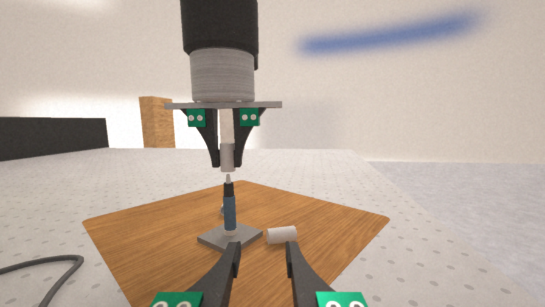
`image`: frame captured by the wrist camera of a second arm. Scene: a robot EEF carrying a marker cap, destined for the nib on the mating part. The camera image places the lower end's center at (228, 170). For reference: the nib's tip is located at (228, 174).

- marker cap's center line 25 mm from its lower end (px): (227, 146)
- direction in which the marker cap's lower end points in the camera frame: [0.02, 0.99, 0.14]
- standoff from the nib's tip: 3 mm
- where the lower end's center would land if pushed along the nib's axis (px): (228, 173)
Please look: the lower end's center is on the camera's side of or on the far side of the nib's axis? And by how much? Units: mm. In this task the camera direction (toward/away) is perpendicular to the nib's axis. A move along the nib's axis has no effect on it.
Can't tell exactly from this view: somewhere between 9 mm to the camera's side and 10 mm to the far side. A closer look or another angle would help.
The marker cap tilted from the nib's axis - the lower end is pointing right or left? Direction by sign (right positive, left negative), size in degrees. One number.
0
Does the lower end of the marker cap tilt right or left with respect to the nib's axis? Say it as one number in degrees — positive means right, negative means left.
0
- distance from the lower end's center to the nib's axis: 3 mm
